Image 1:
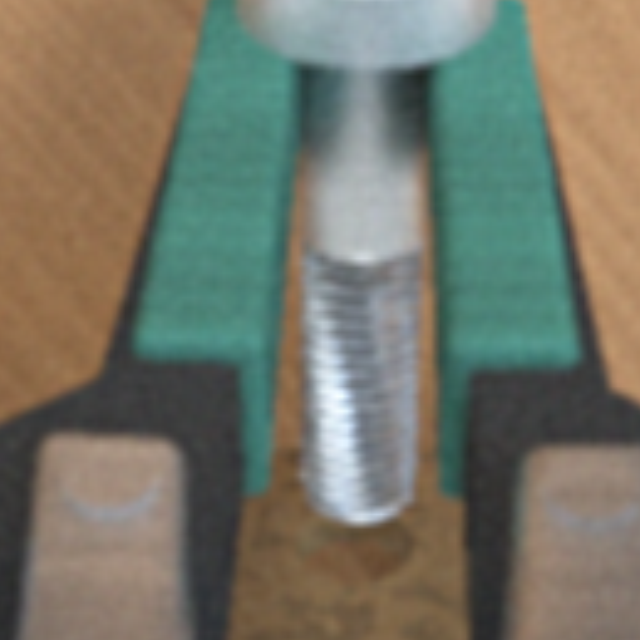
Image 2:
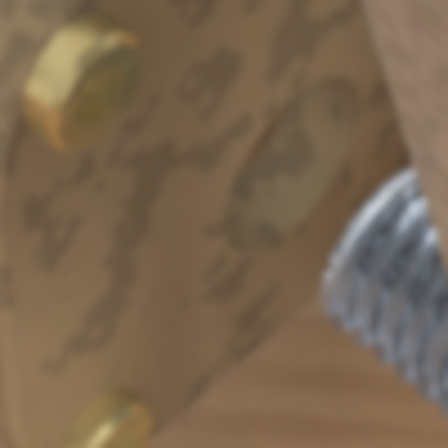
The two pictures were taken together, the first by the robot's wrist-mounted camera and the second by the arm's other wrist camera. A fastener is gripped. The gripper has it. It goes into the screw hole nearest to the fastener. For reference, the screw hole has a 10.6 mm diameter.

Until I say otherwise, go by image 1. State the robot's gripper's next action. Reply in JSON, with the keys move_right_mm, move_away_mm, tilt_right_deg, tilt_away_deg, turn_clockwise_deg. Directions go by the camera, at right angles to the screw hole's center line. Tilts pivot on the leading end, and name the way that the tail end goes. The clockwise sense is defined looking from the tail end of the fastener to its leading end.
{"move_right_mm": -0.3, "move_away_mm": 0.0, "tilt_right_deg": 0, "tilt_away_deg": 0, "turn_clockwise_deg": 0}
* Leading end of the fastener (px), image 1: (358, 488)
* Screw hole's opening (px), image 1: (353, 543)
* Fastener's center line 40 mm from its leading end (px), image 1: (364, 71)
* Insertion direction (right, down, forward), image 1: [-0.01, 0.93, 0.38]
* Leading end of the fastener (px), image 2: (378, 240)
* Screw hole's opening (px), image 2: (292, 165)
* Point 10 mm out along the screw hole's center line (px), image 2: (431, 276)
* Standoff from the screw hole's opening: 0.007 m
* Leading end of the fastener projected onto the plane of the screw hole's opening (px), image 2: (288, 168)
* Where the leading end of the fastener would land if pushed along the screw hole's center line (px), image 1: (357, 543)
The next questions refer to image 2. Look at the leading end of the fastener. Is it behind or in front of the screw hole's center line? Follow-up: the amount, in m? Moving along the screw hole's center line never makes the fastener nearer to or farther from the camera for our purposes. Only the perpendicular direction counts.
0.000 m
